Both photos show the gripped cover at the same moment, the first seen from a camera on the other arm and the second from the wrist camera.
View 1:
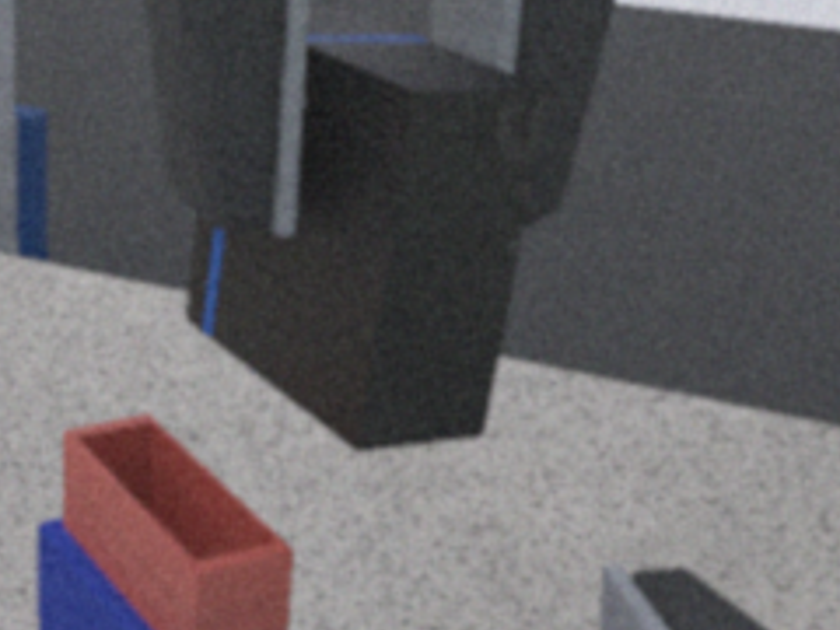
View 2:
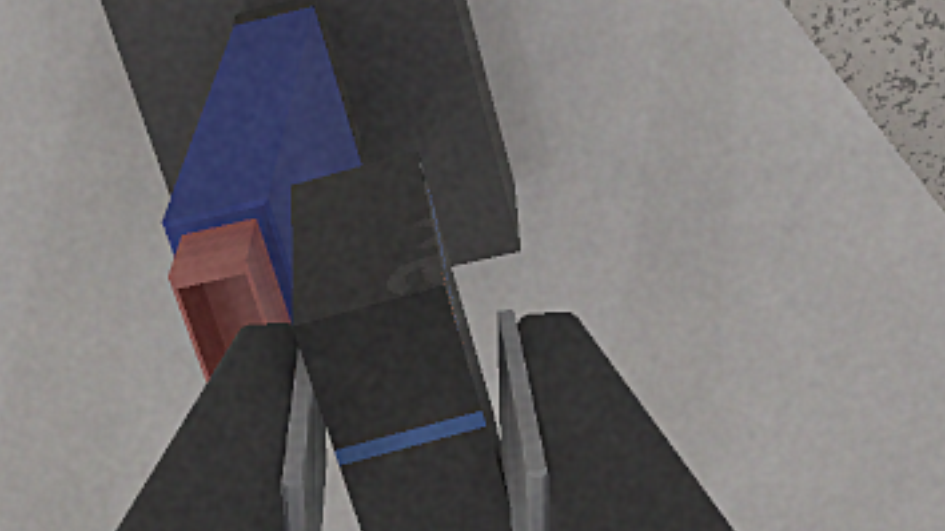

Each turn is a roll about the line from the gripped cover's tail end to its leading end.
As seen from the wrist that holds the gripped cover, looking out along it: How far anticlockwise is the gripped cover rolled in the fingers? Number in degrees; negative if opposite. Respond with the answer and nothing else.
+13
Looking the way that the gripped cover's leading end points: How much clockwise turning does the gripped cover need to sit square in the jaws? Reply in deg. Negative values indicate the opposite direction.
+13
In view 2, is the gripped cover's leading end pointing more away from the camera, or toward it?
Away
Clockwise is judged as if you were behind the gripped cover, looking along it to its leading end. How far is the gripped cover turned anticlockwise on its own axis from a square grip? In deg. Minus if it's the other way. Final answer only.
+13
